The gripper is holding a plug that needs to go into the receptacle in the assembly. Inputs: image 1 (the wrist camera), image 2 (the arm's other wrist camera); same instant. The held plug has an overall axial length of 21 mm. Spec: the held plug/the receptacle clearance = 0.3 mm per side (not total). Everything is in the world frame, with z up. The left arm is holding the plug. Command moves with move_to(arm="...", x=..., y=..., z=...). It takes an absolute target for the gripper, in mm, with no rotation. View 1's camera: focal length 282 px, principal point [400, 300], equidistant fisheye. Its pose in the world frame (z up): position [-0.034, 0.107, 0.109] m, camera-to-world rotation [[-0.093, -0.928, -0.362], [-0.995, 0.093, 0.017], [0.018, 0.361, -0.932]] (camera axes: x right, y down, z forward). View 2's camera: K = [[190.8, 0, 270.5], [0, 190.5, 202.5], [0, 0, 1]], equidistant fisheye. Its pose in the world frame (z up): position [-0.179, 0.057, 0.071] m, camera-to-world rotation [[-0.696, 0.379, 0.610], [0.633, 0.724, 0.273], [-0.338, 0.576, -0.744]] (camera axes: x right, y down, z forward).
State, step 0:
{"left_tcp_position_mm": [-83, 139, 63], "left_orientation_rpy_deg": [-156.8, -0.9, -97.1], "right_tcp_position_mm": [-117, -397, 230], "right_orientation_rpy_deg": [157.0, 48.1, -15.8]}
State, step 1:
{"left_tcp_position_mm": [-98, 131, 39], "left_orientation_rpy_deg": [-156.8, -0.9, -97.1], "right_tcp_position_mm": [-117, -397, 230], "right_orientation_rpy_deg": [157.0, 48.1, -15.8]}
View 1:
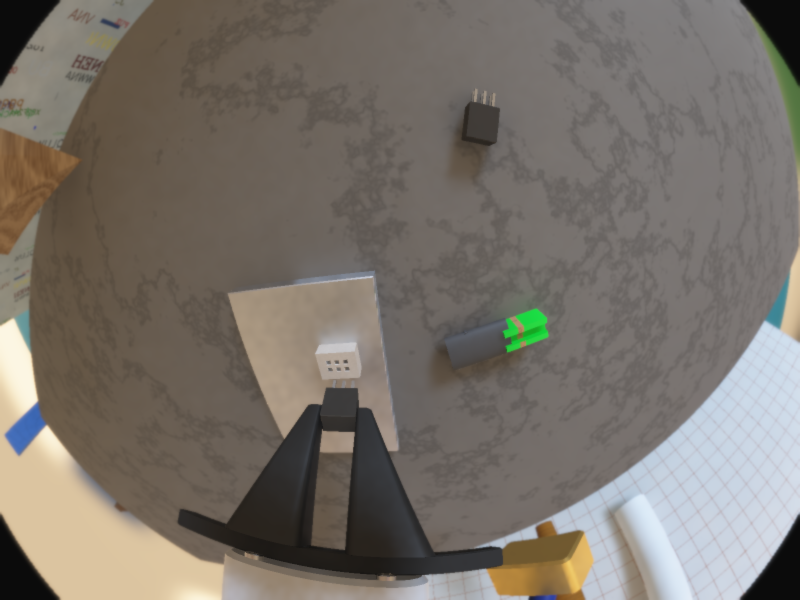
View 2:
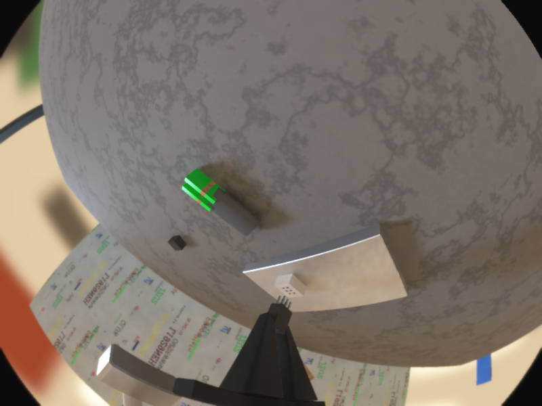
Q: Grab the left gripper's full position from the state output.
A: [-98, 131, 39]

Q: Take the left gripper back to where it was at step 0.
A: move_to(arm="left", x=-83, y=139, z=63)

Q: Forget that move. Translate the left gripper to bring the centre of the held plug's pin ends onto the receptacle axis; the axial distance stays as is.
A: move_to(arm="left", x=-95, y=134, z=39)
